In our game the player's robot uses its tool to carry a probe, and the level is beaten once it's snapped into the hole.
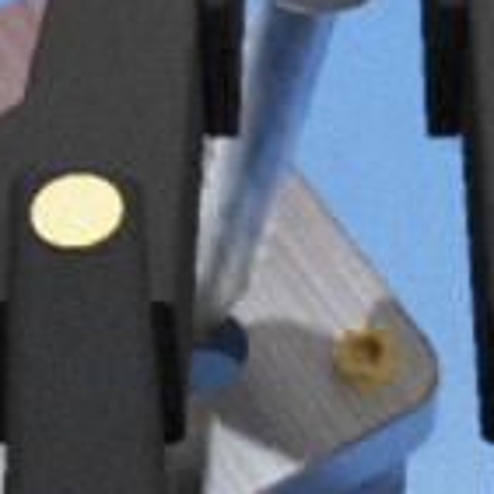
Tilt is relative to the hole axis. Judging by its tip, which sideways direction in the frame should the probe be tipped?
Right
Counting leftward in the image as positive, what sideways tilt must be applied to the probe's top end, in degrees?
14°
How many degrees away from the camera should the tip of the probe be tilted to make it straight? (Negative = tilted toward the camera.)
8°
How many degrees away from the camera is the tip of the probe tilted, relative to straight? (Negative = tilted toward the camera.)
-8°
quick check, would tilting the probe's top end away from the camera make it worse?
yes
